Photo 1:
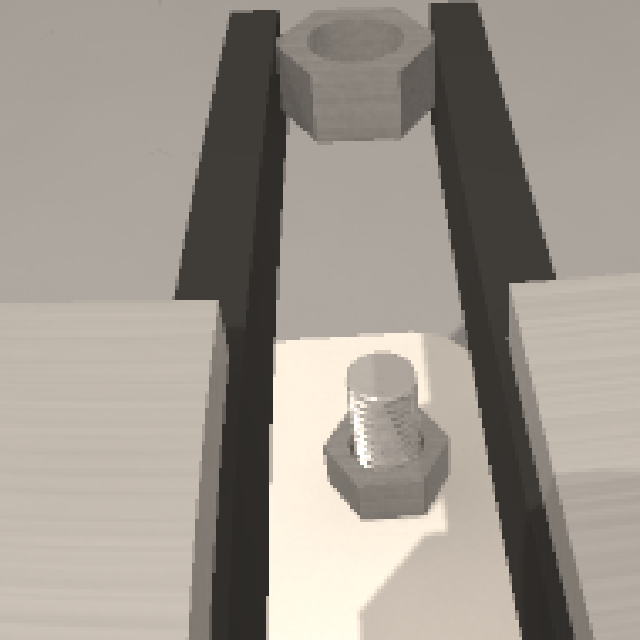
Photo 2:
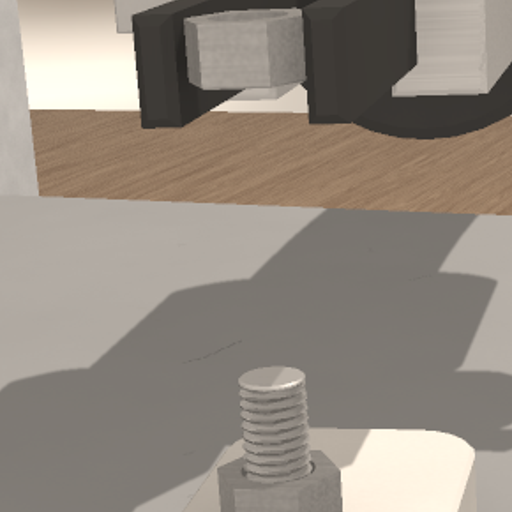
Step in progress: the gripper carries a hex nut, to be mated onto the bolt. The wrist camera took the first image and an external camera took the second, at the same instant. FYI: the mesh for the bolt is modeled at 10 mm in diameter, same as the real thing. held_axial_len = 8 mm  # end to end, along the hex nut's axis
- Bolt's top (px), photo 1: (380, 374)
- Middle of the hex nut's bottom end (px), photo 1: (358, 105)
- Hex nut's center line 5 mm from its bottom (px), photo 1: (356, 66)
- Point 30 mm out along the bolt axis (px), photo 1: (368, 197)
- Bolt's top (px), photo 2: (271, 376)
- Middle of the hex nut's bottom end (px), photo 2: (252, 80)
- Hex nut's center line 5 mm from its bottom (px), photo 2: (249, 42)
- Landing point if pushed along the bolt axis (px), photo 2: (273, 378)
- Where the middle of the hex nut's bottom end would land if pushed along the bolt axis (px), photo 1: (376, 370)
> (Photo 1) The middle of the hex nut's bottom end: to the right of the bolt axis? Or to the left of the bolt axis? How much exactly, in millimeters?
0.5 mm left
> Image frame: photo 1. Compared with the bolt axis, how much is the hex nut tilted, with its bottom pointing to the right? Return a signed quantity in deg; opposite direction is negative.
0
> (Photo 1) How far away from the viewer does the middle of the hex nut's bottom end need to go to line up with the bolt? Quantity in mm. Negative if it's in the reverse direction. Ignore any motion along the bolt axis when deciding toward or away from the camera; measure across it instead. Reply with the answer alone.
-1.0
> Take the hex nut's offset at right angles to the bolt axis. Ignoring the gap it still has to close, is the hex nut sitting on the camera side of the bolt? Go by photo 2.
Yes
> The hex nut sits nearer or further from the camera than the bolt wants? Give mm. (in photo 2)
Nearer, 1.1 mm.
